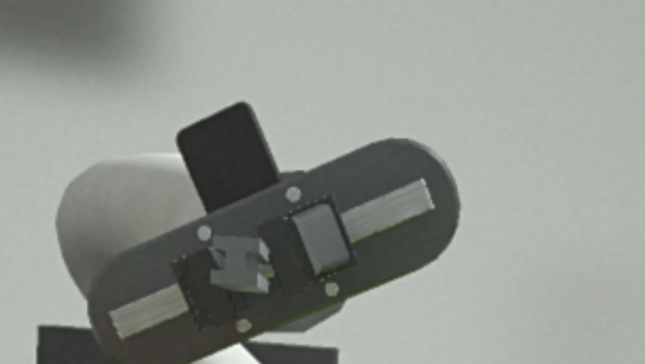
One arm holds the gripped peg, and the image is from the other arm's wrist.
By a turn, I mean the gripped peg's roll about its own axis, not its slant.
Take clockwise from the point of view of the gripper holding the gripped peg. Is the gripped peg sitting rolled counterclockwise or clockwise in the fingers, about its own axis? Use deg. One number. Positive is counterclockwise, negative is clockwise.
26
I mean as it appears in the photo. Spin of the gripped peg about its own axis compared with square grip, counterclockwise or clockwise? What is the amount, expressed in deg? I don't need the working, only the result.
Clockwise, 26°
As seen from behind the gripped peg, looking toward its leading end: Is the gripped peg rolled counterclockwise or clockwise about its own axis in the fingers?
Counterclockwise
